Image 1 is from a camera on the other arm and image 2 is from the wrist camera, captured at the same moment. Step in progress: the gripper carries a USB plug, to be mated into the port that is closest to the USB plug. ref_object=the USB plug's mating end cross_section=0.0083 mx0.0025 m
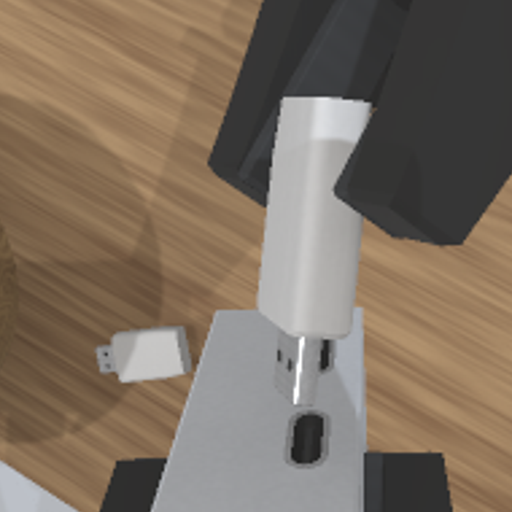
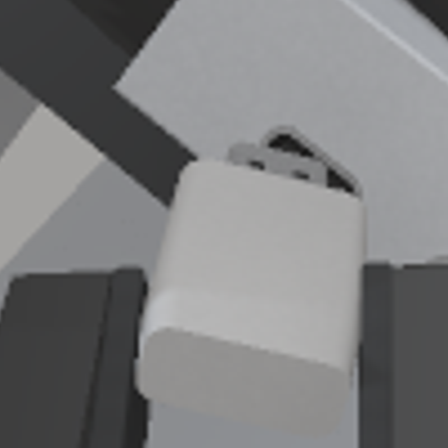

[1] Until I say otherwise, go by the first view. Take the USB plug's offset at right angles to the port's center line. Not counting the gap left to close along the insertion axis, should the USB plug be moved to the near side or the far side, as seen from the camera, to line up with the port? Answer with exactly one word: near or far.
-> far

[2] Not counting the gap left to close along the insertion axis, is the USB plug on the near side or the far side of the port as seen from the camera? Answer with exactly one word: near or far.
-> near

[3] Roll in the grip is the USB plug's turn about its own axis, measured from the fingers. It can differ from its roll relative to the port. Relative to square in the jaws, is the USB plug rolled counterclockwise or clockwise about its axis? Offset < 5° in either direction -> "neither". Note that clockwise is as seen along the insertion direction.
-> clockwise

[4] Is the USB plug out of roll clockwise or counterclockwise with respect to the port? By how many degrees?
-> counterclockwise, 20.0°

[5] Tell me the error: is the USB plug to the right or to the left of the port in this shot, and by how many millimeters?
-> To the left, 1.2 millimeters

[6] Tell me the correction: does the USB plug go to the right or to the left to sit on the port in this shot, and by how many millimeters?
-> To the right, 1.2 millimeters

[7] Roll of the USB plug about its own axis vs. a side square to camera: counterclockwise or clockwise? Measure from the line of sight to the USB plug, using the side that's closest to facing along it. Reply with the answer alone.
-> counterclockwise

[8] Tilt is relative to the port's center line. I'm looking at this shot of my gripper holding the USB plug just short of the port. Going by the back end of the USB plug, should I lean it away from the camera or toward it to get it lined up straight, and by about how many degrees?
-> Toward the camera, 16.6°
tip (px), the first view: (293, 395)
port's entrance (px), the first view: (307, 438)
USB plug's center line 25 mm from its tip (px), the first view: (321, 138)
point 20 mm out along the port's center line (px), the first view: (297, 254)
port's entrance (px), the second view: (310, 173)
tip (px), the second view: (278, 163)
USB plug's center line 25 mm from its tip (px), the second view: (248, 348)
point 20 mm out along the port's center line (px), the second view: (248, 233)
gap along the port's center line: 6.3 mm
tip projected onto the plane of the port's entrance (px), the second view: (296, 147)
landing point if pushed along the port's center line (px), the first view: (296, 451)

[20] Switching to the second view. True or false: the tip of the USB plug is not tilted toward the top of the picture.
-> False

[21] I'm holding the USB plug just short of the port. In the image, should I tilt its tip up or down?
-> Down
